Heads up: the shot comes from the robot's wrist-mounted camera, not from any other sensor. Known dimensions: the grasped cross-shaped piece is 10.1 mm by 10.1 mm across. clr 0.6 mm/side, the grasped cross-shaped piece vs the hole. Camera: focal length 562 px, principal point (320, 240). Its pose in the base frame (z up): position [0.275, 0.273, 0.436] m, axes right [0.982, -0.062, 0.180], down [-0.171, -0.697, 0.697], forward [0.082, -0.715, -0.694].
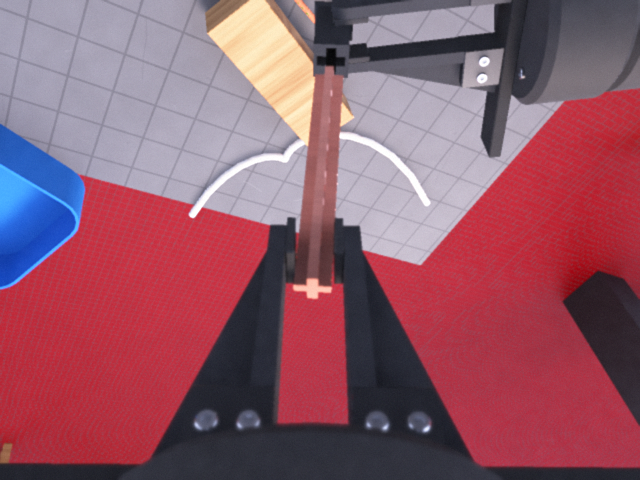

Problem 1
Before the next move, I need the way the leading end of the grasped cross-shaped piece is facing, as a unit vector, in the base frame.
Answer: [0.25, 0.15, -0.96]

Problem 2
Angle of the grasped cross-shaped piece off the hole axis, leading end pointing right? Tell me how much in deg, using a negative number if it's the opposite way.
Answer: 0.2

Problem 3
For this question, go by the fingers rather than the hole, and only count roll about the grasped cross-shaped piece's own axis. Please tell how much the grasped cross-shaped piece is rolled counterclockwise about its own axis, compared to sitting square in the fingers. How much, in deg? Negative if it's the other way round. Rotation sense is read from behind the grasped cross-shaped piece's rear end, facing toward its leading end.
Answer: 0.5

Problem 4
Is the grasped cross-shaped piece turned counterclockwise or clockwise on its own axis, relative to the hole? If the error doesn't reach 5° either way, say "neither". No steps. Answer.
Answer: neither

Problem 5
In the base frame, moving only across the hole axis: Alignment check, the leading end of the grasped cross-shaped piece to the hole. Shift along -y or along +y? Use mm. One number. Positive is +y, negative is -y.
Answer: -6

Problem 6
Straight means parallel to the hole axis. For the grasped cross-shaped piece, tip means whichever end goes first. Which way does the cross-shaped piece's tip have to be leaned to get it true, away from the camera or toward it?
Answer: Away

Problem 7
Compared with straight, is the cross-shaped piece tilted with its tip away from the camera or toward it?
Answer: It's tilted with its tip toward the camera.

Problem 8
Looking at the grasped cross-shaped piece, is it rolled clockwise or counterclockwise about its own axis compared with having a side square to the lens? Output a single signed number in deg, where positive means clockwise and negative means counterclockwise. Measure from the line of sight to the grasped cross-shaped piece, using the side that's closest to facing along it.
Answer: -2.7

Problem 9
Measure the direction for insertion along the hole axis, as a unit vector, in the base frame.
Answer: [0.23, 0.00, -0.97]

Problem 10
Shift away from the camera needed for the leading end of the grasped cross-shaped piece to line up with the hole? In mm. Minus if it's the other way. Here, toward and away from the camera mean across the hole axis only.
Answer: 6

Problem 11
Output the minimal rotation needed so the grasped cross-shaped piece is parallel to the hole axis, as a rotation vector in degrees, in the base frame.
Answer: [-8, 1, -2]

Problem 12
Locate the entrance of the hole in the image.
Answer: (330, 61)

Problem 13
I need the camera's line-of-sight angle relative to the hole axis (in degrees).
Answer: 28.3

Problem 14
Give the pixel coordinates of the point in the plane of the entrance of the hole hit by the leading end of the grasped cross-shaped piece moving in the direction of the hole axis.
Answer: (331, 46)

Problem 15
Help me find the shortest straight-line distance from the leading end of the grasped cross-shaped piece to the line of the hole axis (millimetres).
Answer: 6
